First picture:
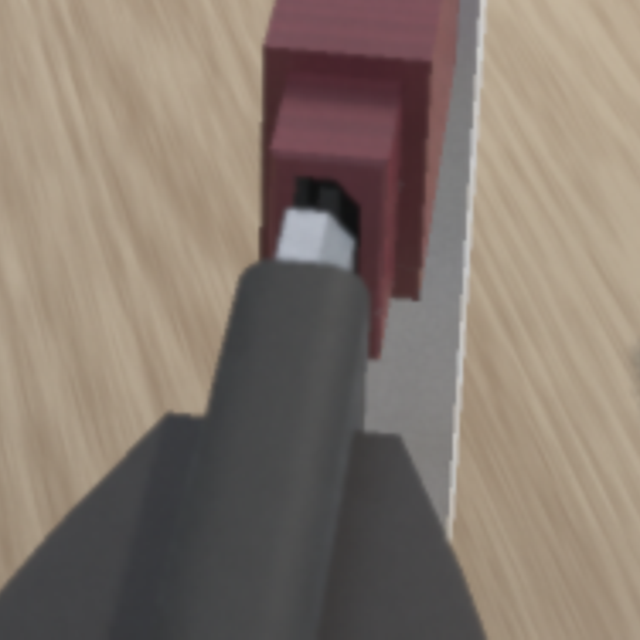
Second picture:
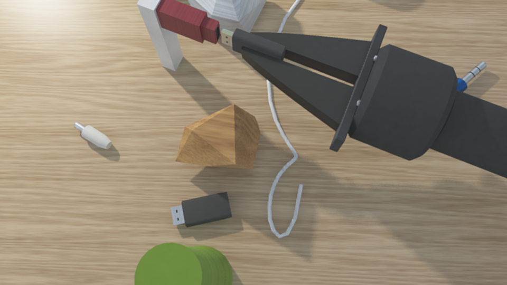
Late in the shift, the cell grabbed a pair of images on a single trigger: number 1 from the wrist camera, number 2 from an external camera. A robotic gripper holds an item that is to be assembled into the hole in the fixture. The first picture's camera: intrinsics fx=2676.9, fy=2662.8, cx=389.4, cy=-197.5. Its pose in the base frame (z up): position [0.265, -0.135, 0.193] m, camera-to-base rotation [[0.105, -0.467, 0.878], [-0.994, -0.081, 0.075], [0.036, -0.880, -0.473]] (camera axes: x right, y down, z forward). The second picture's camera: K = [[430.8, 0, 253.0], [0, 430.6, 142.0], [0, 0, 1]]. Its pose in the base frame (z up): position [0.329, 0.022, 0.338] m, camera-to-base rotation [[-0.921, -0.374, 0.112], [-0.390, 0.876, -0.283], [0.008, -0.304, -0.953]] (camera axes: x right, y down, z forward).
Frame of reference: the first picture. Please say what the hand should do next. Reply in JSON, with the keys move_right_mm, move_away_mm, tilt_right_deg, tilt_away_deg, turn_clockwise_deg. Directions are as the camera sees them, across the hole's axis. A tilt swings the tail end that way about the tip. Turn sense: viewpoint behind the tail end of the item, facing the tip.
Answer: {"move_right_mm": 0.0, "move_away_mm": 0.0, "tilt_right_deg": 0, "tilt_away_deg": 0, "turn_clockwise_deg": 0}
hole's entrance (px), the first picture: [325, 260]
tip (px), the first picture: [319, 292]
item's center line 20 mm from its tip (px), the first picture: [277, 494]
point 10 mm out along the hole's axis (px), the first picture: [306, 353]
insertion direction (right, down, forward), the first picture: [0.10, -0.47, 0.88]
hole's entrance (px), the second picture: [217, 33]
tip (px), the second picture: [222, 34]
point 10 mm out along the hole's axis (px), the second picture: [230, 38]
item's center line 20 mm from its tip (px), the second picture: [249, 45]
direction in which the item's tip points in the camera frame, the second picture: [-0.92, -0.37, 0.11]
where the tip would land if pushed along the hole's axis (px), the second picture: [217, 33]
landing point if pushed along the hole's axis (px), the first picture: [325, 260]
